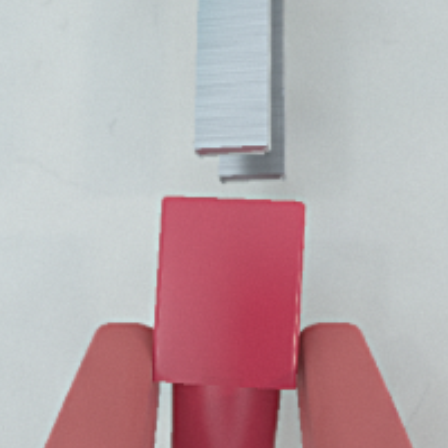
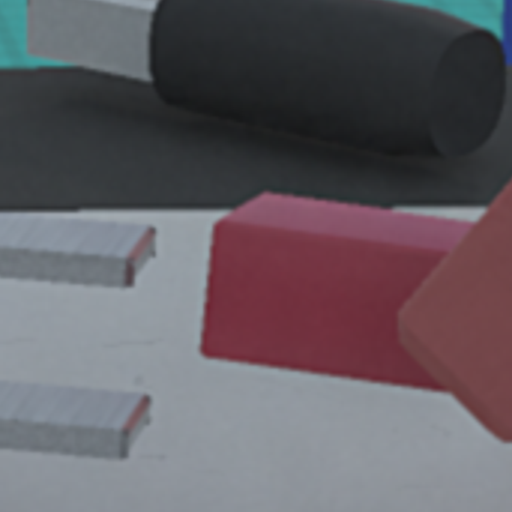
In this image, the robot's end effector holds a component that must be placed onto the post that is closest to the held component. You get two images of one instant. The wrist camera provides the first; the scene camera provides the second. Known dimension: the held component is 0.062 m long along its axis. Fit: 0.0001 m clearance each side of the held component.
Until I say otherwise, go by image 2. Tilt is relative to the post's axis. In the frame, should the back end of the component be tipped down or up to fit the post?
up
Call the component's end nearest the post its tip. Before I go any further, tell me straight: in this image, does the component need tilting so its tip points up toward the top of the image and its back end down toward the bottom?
No
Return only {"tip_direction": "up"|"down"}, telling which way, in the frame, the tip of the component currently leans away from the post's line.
{"tip_direction": "up"}
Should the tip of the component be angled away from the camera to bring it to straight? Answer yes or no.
no
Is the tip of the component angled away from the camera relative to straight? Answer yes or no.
yes
